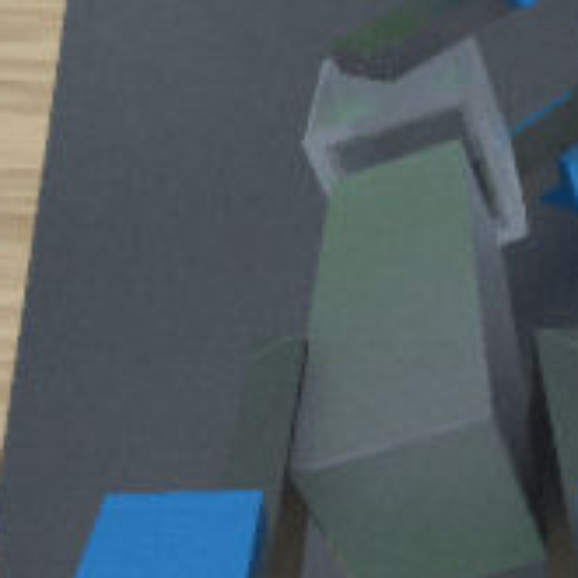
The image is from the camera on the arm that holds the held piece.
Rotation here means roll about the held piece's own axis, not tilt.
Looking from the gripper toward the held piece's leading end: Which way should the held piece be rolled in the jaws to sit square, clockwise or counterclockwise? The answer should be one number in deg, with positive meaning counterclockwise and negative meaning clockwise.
-19
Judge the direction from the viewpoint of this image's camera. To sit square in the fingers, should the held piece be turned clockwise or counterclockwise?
clockwise
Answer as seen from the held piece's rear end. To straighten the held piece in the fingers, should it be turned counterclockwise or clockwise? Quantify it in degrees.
19 degrees clockwise
